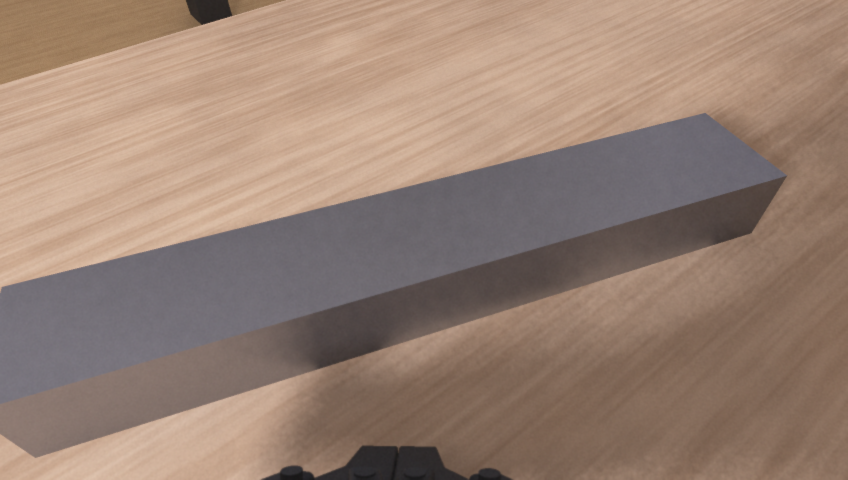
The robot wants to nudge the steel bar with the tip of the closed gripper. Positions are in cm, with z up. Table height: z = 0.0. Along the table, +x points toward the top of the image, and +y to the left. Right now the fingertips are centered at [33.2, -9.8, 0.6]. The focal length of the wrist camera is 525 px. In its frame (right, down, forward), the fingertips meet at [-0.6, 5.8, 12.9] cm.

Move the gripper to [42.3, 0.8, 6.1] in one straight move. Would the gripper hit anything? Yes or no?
Yes

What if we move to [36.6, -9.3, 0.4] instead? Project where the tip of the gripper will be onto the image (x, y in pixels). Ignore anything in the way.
[383, 357]

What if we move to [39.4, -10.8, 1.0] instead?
[433, 269]
